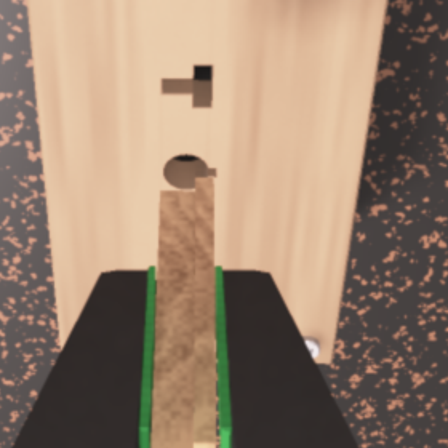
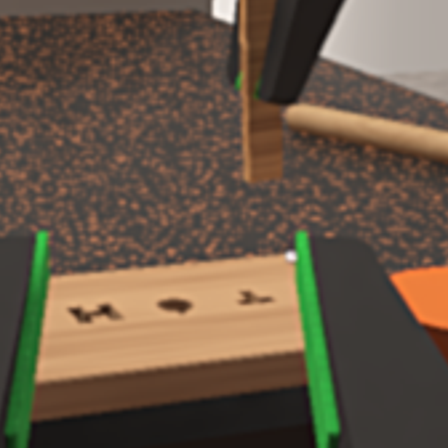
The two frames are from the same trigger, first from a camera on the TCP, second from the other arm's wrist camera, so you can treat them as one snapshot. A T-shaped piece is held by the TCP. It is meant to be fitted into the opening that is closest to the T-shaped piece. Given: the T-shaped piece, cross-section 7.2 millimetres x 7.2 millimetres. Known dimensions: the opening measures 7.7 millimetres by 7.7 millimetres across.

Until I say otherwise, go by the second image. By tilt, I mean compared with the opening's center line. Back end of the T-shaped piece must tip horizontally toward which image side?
Right
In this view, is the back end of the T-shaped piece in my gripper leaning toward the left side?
Yes
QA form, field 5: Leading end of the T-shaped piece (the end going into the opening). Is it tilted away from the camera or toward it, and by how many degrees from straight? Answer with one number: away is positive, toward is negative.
1.6°
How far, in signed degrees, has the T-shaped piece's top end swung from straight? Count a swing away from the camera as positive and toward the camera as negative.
-1.6°
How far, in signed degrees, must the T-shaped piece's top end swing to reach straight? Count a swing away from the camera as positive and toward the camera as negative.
+1.6°
